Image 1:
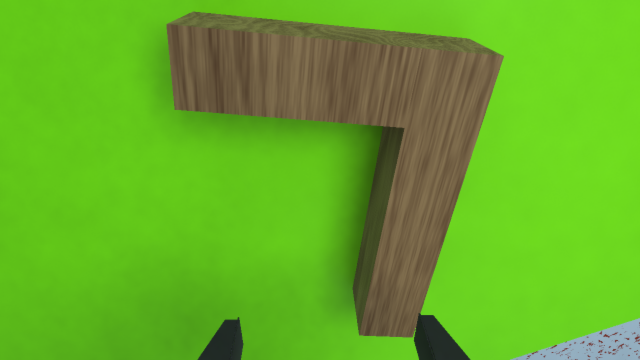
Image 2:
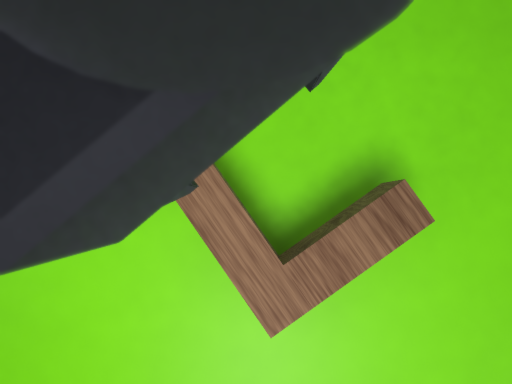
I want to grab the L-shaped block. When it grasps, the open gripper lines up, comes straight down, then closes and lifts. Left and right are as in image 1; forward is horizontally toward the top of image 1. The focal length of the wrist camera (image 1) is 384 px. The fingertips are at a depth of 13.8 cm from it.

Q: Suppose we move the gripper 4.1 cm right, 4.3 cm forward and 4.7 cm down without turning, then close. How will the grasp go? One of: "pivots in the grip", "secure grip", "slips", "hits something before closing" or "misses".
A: secure grip

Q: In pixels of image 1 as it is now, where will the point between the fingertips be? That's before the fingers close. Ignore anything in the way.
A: (423, 162)

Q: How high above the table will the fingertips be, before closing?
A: 1.9 cm

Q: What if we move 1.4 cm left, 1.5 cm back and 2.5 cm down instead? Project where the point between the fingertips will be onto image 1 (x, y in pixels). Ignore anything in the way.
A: (293, 303)

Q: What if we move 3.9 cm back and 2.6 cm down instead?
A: (325, 338)

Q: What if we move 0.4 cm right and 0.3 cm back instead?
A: (341, 334)

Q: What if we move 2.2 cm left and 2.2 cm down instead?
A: (273, 285)

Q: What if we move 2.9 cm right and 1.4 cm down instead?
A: (401, 297)

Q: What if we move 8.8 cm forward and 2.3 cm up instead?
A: (340, 126)
